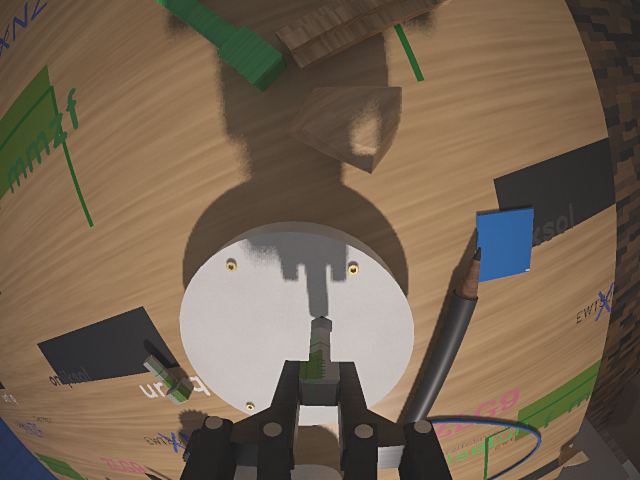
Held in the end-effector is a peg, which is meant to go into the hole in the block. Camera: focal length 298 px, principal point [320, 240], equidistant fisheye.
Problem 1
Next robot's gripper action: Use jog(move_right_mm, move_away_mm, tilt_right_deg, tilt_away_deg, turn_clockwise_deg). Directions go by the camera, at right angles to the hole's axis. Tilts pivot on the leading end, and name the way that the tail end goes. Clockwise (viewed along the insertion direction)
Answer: jog(0.5, -0.3, 0, 0, 0)
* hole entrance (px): [321, 326]
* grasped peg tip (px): [320, 336]
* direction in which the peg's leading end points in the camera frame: [0.01, -0.27, 0.96]
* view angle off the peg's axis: 34°
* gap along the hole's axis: 7.0 mm
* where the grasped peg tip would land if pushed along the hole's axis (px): [320, 326]
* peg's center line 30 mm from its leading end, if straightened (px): [319, 388]
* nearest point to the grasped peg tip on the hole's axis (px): [321, 335]
